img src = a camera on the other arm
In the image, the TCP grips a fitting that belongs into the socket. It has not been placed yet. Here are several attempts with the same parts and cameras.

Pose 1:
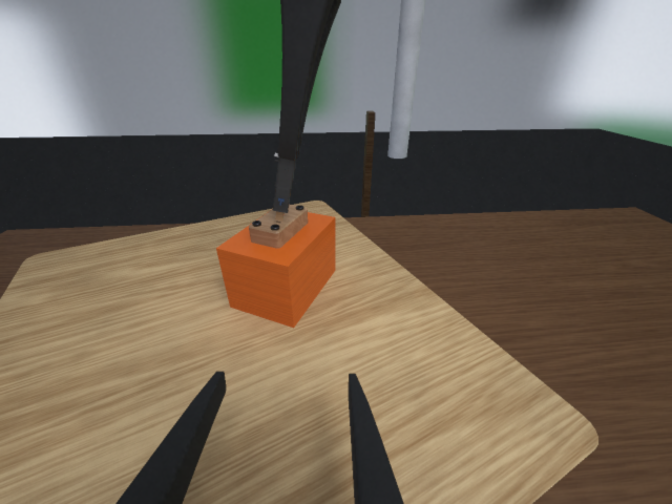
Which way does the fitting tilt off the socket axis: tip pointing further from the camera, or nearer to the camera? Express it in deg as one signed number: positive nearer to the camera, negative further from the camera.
+8
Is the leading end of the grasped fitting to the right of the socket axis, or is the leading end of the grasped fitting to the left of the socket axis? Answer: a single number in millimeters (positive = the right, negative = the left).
+1.4
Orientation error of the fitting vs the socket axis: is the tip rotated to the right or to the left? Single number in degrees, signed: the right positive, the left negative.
-13
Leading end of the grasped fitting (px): (279, 220)
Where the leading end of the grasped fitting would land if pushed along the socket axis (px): (279, 220)
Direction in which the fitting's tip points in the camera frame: [-0.20, 0.91, 0.36]

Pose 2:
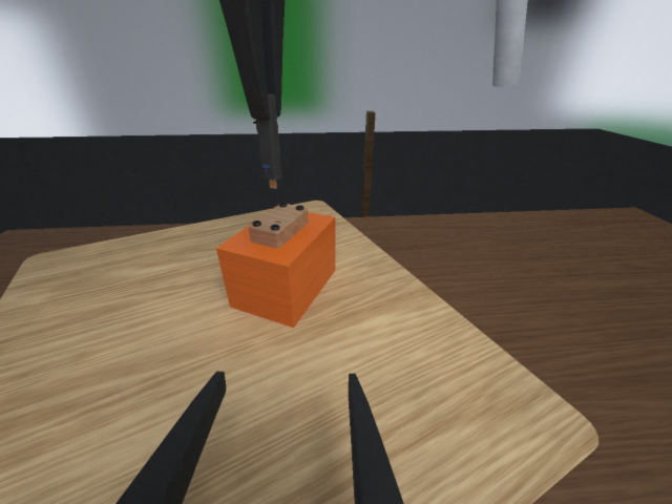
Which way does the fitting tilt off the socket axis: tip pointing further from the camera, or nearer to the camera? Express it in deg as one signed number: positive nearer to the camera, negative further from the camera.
0
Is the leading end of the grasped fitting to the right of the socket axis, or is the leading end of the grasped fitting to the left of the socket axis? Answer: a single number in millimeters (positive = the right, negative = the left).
0.0
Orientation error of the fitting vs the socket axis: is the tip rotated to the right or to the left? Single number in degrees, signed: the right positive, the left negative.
0
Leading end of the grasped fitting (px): (273, 187)
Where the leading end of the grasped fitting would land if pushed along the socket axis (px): (277, 221)
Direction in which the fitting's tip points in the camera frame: [0.00, 0.85, 0.53]

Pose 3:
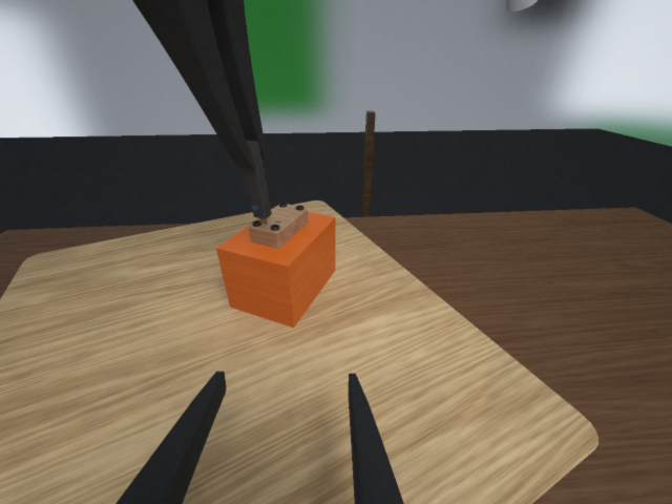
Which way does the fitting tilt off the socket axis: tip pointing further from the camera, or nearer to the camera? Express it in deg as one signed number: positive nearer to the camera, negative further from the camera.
-6
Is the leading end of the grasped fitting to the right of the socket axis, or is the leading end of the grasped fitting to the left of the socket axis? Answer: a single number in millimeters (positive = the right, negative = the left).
-9.9
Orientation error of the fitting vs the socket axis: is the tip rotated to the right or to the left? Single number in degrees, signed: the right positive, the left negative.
+3
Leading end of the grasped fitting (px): (264, 223)
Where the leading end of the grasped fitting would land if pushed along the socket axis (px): (264, 225)
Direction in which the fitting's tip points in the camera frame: [0.04, 0.79, 0.62]

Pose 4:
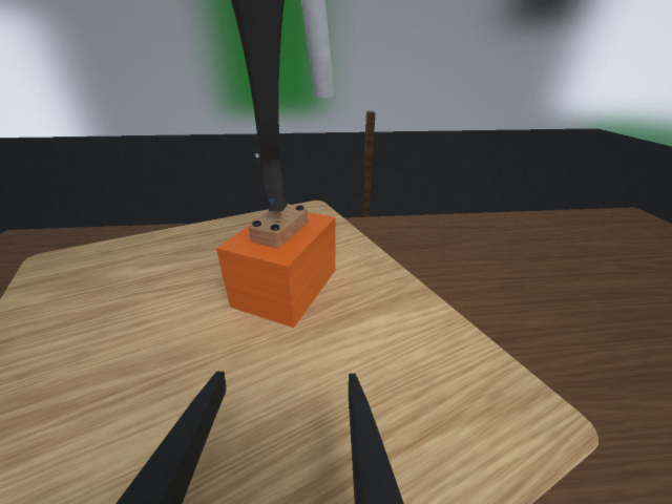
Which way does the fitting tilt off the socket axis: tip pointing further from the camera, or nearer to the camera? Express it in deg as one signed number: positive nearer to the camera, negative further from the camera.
0
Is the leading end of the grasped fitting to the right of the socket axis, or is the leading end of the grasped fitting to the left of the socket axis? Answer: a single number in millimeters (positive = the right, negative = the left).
+1.1
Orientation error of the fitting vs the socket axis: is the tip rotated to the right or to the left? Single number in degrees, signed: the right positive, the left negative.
+2
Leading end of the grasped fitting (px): (278, 217)
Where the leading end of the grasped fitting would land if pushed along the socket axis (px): (278, 220)
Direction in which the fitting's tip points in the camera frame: [0.04, 0.84, 0.54]

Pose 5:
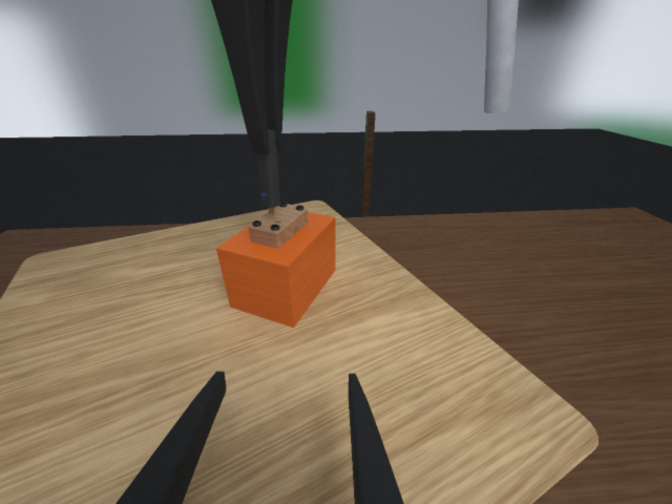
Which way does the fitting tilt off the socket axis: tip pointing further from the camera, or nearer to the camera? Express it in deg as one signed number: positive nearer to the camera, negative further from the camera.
+2
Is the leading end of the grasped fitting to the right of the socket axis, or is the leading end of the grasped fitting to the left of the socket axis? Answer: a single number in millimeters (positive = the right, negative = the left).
-3.2
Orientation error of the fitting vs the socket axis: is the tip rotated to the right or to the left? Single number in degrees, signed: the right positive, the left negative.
-1
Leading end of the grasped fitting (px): (272, 214)
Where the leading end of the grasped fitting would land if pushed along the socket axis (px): (273, 221)
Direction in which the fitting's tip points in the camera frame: [-0.02, 0.87, 0.50]

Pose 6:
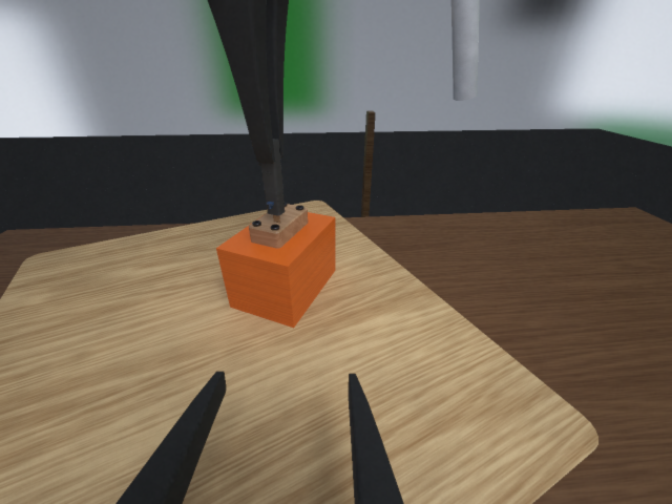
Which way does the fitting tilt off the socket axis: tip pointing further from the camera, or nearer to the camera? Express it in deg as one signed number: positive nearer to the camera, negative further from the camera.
0
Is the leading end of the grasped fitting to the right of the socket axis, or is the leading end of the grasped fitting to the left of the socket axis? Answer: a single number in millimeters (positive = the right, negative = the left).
-0.2
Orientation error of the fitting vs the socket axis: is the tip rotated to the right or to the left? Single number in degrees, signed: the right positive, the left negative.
0
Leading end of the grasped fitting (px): (277, 221)
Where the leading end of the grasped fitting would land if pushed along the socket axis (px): (277, 221)
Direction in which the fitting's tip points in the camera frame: [0.00, 0.85, 0.53]

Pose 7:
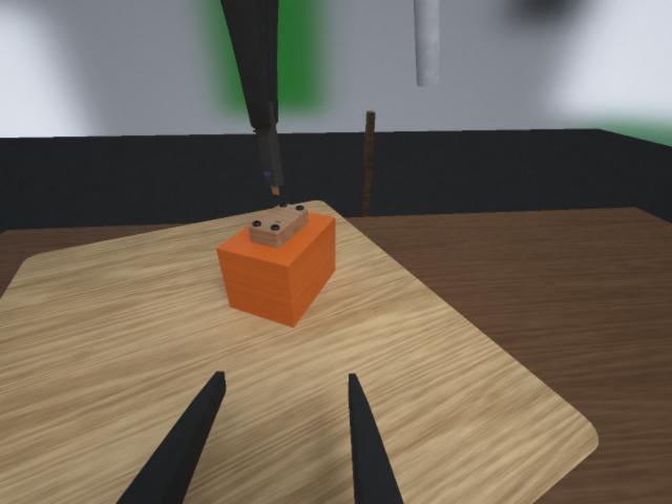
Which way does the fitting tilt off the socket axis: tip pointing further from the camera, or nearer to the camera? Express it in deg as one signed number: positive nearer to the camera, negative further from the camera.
-2
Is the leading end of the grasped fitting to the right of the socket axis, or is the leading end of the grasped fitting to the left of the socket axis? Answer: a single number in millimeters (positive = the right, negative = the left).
+1.4
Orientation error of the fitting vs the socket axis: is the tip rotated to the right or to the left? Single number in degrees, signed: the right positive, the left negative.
+3
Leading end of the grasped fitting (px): (276, 194)
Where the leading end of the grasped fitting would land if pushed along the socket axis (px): (279, 221)
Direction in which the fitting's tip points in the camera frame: [0.04, 0.82, 0.56]

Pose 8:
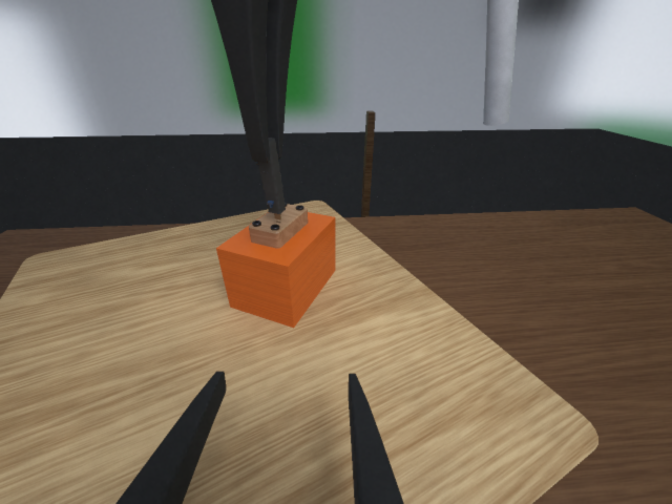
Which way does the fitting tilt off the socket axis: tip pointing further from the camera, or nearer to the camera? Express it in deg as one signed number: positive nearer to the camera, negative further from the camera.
-5
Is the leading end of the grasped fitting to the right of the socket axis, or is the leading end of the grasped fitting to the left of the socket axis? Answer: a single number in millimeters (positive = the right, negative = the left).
+1.1
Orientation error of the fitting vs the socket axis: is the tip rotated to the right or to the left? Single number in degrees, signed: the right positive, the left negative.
+4
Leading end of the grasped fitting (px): (278, 218)
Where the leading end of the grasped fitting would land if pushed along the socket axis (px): (278, 220)
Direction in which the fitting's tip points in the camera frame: [0.04, 0.79, 0.61]
